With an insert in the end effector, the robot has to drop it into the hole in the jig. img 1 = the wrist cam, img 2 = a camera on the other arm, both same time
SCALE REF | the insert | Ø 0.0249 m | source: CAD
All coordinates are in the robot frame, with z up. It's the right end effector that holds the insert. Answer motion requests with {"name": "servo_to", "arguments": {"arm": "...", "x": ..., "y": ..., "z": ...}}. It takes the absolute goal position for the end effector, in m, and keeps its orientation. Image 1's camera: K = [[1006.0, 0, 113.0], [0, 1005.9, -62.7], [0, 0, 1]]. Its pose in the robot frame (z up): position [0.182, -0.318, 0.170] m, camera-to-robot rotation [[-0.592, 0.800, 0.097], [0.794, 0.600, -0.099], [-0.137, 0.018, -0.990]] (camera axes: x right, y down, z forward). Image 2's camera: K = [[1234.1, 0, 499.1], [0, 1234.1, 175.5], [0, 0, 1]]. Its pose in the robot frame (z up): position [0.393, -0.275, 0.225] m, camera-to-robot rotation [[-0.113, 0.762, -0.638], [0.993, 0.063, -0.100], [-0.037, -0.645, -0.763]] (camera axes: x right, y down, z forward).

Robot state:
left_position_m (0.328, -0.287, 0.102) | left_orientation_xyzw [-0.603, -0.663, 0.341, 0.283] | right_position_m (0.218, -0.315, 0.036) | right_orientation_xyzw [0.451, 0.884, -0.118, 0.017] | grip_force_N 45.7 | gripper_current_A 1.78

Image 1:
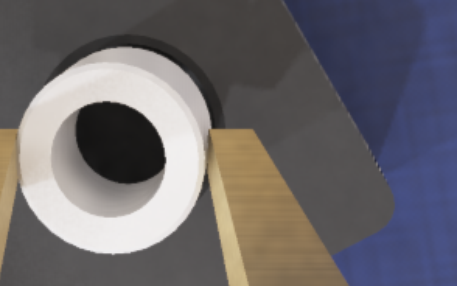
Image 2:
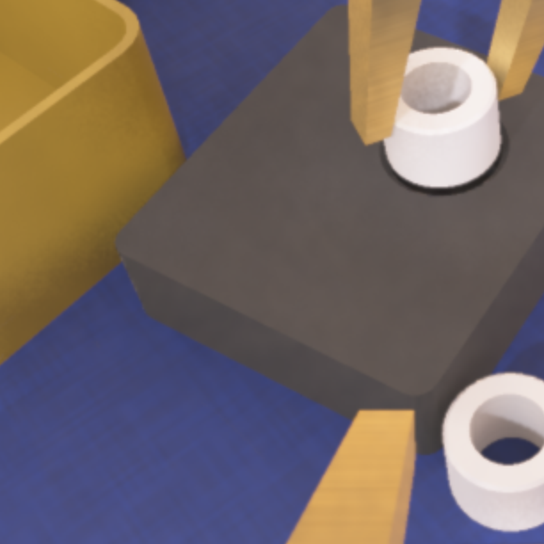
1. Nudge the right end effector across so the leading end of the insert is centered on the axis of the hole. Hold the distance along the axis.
{"name": "servo_to", "arguments": {"arm": "right", "x": 0.218, "y": -0.315, "z": 0.036}}

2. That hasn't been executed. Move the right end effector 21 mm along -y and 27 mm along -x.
{"name": "servo_to", "arguments": {"arm": "right", "x": 0.191, "y": -0.336, "z": 0.036}}
